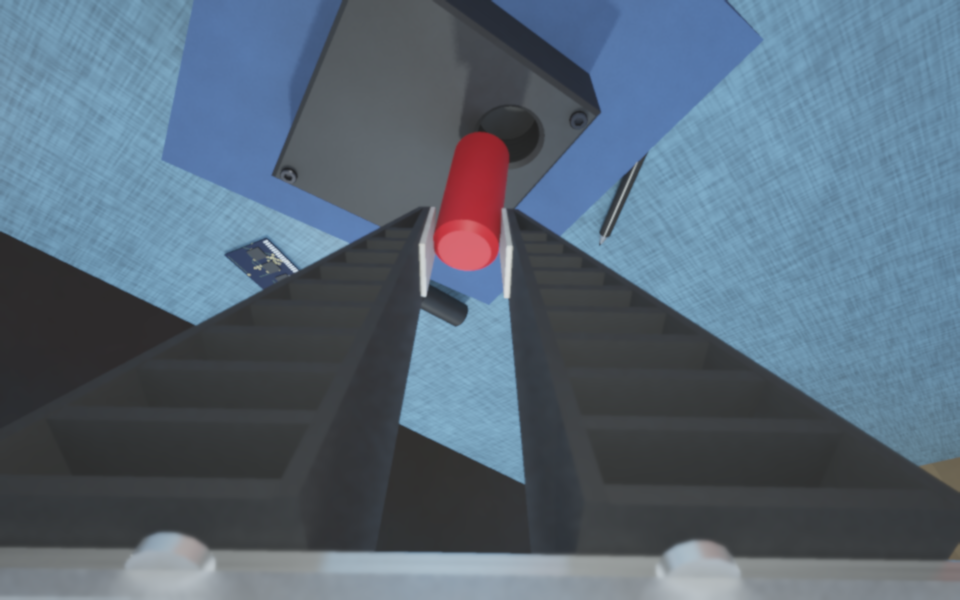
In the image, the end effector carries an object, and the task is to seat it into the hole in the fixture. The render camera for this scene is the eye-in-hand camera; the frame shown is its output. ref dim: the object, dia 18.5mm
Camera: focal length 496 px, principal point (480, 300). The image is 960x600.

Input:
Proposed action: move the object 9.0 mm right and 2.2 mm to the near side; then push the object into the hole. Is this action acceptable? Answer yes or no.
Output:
No. Tilt the object's tail end 5.4° right, pivoting on its tip. Then make that move, and slide it straight in.
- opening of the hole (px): (508, 138)
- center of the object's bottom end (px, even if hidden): (482, 154)
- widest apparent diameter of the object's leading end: 43 px
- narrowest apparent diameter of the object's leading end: 38 px
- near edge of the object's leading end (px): (481, 134)
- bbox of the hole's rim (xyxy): [477, 109, 539, 165]
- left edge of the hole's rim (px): (477, 139)
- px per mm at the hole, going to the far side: 2.7
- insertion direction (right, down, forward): [0.01, -0.75, 0.66]
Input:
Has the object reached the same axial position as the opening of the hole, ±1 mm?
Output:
no
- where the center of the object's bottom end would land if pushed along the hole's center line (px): (482, 145)
